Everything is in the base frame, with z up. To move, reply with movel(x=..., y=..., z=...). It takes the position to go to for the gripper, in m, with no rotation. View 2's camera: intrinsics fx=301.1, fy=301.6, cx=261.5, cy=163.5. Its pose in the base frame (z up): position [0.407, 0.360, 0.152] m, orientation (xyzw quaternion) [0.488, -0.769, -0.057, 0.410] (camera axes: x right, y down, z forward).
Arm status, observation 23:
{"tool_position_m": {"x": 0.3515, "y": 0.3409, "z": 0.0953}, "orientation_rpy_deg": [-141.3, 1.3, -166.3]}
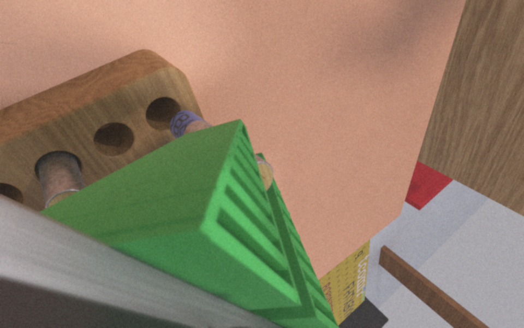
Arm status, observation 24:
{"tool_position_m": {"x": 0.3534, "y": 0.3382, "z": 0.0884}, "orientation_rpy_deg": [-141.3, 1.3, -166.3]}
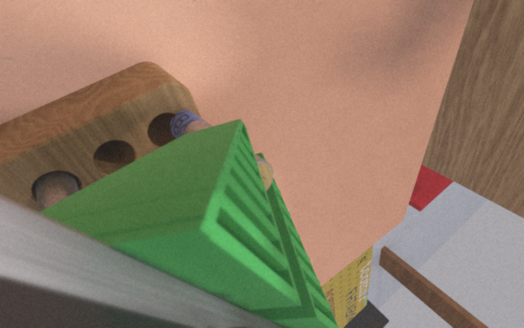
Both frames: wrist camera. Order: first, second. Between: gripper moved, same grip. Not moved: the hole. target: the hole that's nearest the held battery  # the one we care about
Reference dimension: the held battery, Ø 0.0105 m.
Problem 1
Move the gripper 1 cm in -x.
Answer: movel(x=0.3434, y=0.3382, z=0.0884)

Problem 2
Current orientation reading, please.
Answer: [-141.3, 1.3, -166.3]

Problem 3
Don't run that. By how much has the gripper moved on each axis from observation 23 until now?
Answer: {"x": 0.0019, "y": -0.0027, "z": -0.0069}
